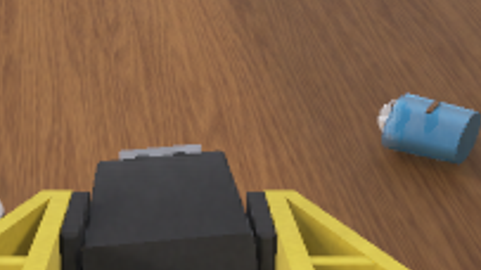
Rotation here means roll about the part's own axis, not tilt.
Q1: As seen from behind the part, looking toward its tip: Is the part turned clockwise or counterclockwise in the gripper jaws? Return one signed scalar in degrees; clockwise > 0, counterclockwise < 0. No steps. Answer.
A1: -5.0
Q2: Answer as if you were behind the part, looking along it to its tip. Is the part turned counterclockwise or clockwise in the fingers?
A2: counterclockwise
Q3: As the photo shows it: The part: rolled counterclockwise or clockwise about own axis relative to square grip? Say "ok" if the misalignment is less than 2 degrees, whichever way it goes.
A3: counterclockwise
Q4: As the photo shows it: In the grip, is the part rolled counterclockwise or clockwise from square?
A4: counterclockwise
